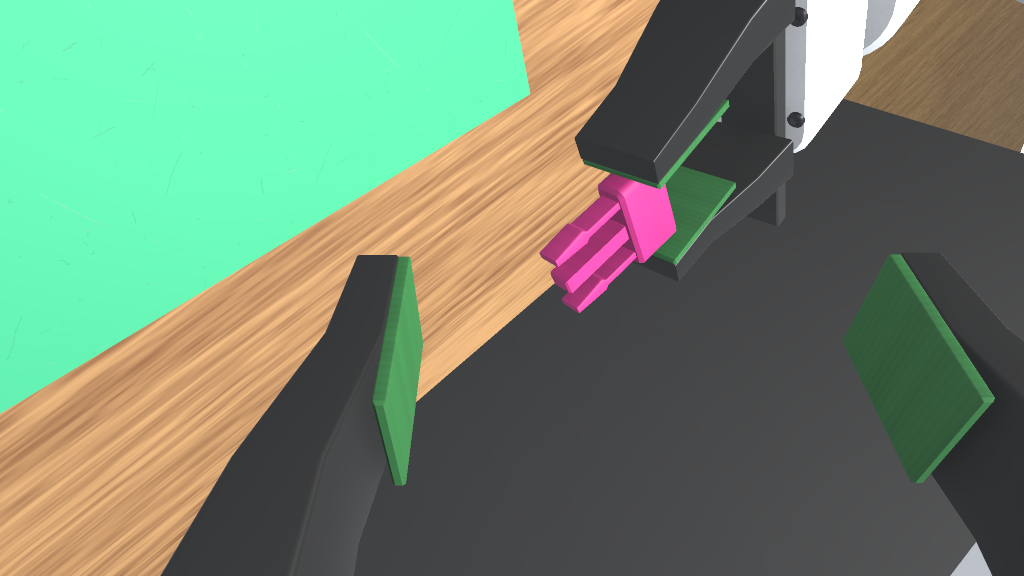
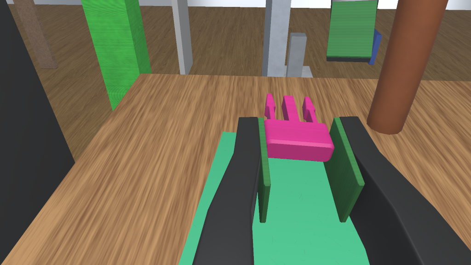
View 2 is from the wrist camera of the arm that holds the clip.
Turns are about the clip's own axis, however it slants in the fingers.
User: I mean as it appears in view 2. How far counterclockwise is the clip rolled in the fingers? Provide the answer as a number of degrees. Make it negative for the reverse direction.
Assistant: -5
